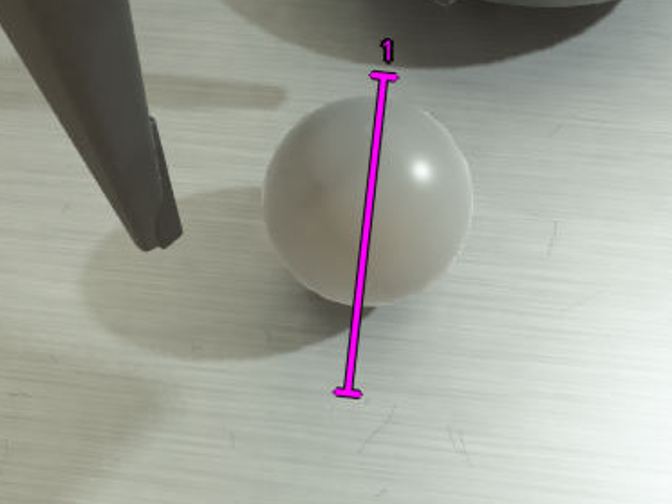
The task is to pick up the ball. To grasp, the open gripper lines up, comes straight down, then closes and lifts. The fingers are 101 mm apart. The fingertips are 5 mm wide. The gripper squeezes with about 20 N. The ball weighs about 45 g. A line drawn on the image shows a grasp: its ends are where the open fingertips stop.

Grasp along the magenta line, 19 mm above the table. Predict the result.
It's held firmly, and lifts cleanly.
